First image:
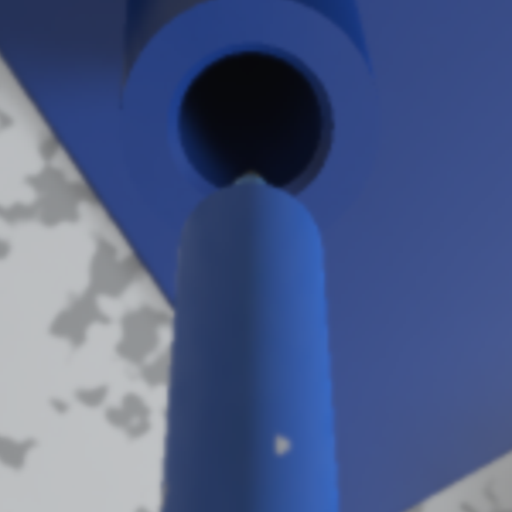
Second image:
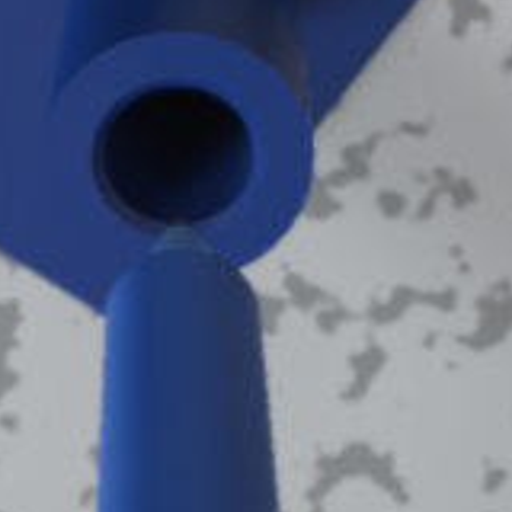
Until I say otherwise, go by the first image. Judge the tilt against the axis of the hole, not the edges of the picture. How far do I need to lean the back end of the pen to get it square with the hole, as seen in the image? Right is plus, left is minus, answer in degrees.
2°
